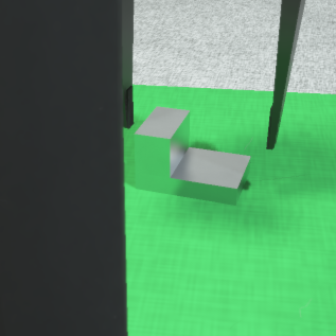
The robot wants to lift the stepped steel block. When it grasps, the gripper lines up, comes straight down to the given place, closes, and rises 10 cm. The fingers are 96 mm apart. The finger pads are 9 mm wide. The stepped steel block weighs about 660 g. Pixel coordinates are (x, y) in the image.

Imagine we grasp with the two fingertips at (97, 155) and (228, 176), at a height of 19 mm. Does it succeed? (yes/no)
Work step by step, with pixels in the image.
Way in: clear.
The fingers overlap it by 25 mm from their tips.
Width at the pads: 25 mm
Once gripped, the pads press on it head-on.
Weight: about 660 g
Center of mass: (180, 158), 23 mm horizontally from the middle of where it's gripped
The pads can hold that.
Answer: yes
